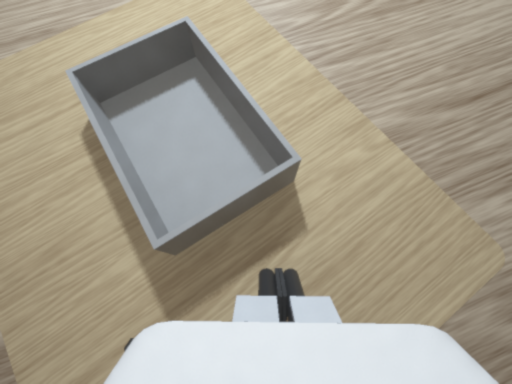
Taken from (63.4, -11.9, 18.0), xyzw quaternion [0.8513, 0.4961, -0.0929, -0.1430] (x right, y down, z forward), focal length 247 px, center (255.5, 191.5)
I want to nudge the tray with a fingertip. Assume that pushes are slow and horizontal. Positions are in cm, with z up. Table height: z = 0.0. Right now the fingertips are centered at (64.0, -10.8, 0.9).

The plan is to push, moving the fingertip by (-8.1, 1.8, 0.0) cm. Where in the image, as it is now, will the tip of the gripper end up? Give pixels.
(244, 168)

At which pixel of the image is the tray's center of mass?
(184, 131)

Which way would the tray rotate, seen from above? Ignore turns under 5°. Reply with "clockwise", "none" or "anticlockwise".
anticlockwise
